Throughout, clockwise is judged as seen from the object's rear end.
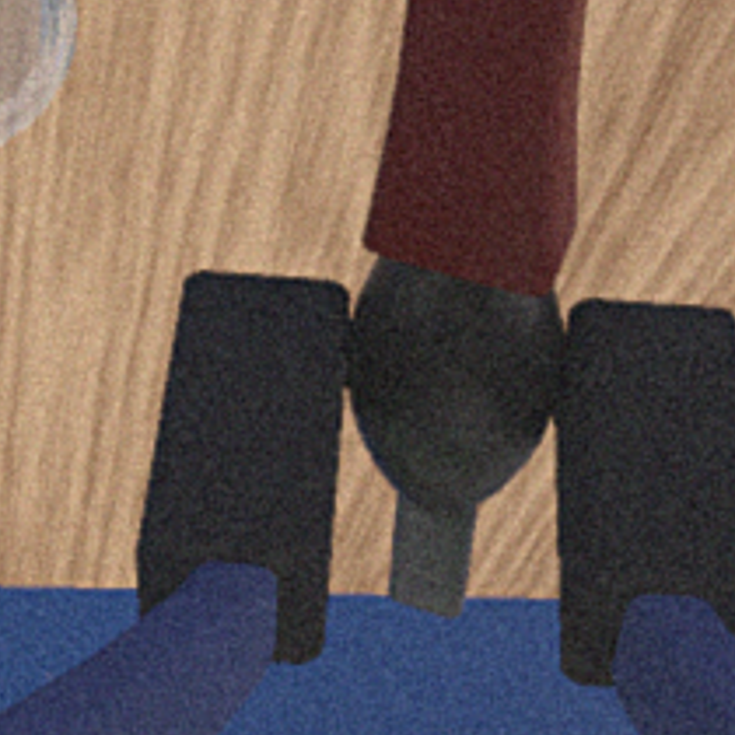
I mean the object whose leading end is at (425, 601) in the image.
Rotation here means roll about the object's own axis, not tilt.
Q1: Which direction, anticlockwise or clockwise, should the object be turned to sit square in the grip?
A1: Anticlockwise
